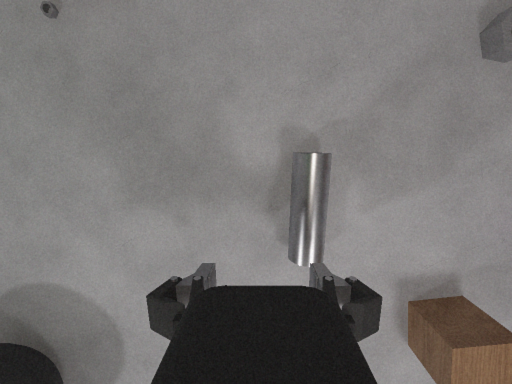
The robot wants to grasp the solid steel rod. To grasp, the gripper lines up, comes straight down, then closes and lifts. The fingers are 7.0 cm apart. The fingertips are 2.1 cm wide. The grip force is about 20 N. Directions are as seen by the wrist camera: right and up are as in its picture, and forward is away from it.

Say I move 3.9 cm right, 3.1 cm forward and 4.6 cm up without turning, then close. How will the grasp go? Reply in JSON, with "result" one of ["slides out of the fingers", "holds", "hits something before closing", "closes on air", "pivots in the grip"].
{"result": "holds"}

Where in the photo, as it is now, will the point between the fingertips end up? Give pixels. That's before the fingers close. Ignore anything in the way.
(304, 210)

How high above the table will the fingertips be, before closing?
1.2 cm

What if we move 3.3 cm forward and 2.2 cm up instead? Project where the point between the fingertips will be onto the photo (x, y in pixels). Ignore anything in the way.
(261, 237)

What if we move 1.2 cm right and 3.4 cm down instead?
(278, 320)

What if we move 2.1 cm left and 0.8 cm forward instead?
(235, 271)

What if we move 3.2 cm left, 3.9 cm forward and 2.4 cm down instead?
(226, 285)
